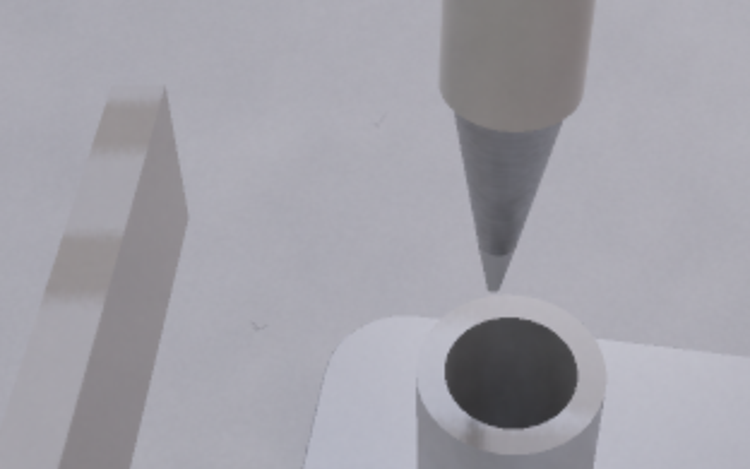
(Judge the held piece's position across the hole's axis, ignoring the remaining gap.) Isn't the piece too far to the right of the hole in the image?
No
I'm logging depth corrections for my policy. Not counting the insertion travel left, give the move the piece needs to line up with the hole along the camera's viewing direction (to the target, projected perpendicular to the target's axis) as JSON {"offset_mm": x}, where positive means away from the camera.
{"offset_mm": -5.2}
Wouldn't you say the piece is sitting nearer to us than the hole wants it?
No
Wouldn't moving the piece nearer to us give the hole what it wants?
Yes
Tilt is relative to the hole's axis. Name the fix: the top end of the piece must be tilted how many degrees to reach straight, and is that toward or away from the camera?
5 degrees toward the camera
